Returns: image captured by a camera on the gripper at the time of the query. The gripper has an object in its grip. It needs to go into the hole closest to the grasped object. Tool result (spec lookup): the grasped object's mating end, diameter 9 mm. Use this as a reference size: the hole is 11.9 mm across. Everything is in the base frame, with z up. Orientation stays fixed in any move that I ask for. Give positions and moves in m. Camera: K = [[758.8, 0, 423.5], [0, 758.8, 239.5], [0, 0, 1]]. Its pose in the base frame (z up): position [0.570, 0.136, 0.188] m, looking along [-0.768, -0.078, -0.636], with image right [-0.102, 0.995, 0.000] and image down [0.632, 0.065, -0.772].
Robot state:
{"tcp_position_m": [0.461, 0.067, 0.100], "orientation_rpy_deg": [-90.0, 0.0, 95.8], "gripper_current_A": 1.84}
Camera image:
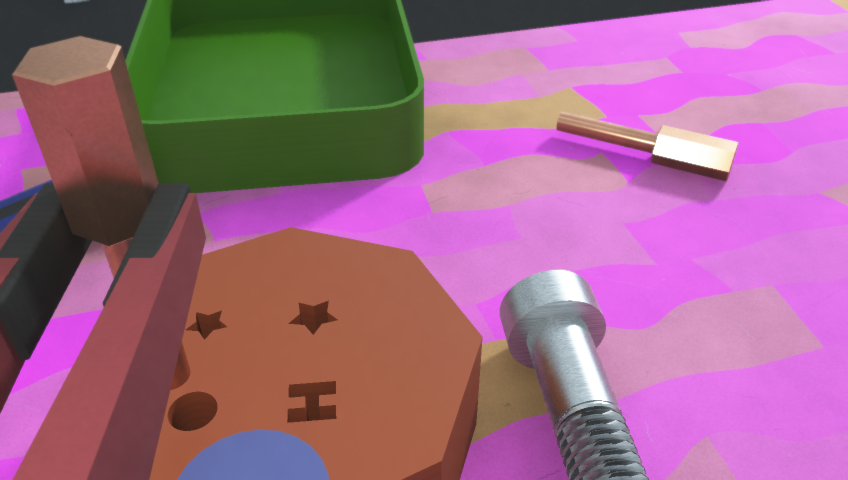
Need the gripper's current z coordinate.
0.100 m
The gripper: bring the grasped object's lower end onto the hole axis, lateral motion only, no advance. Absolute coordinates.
[0.457, 0.067, 0.100]
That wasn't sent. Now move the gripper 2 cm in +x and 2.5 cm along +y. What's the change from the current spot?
[0.020, 0.025, 0.000]
